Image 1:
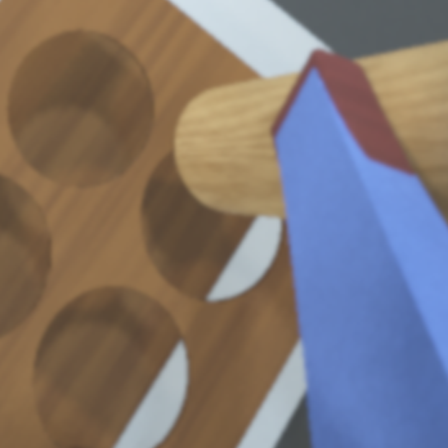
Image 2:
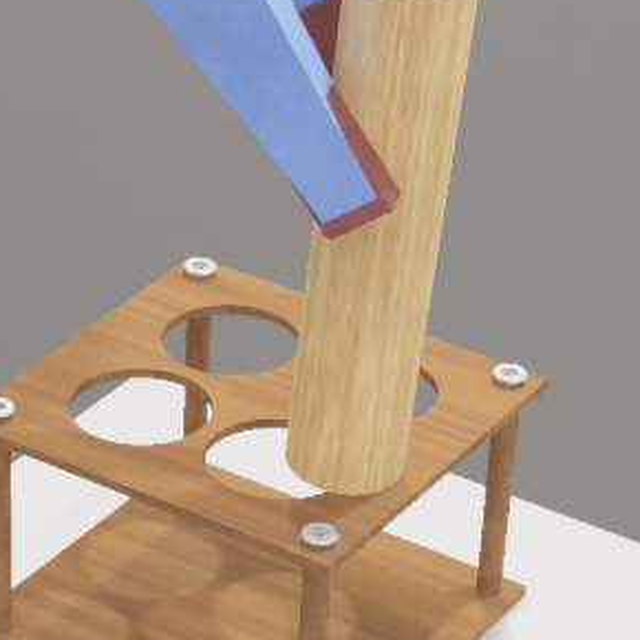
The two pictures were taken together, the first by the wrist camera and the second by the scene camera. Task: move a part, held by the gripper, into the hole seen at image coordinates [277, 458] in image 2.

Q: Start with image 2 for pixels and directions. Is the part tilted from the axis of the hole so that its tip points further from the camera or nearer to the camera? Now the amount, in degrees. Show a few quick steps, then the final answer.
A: Tip at [344, 459]
50 mm back along its center line: [377, 223]
If it were straight, that would be at [359, 213]
The difference has a component of 8.3 px nearer to the camera
At about 2.74 px/mm, that's 8.3 / 2.74 = 3.0 mm
Its rear end leans asin(3.0 / 50) = 3° that way, so its tip points further from the camera
Final answer: further, 3°
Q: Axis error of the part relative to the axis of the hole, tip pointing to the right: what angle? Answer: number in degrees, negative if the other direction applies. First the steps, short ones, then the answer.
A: Tip at [344, 459]
50 mm back along its center line: [377, 223]
If it were straight, that would be at [359, 213]
The difference has a component of 18.2 px to the right
At about 5.89 px/mm, that's 18.2 / 5.89 = 3.1 mm
Its rear end leans asin(3.1 / 50) = 4° that way, so its tip points to the left
Final answer: -4
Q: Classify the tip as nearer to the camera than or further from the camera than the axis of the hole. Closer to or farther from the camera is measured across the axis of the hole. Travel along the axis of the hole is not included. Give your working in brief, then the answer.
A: Image 2: tip at [344, 459], hole at [277, 458]
Image 1: tip at [230, 148], hole at [213, 217]
Let g be the gap along the axis, d the offset away from image 2's camera, and s the offset to the right in image 2
s ≈ 12.0 mm
In image 2 it looks 0.4 mm out along the axis: 0.84 g + 0.54 d - 0.01 s = 0.4
In image 1 it looks 0.0 mm out along the axis: 0.33 g - 0.93 d - 0.17 s = 0.0
Solving: g = 1.7 mm, d = -1.6 mm
Final answer: nearer
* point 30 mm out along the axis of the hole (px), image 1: [278, 239]
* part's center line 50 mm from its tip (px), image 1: [379, 141]
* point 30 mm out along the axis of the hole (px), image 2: [284, 314]
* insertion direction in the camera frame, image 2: [0.01, 0.84, 0.55]
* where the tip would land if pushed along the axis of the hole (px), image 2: [343, 466]
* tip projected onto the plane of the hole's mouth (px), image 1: [227, 148]
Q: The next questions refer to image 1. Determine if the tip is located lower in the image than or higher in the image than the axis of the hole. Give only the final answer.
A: higher
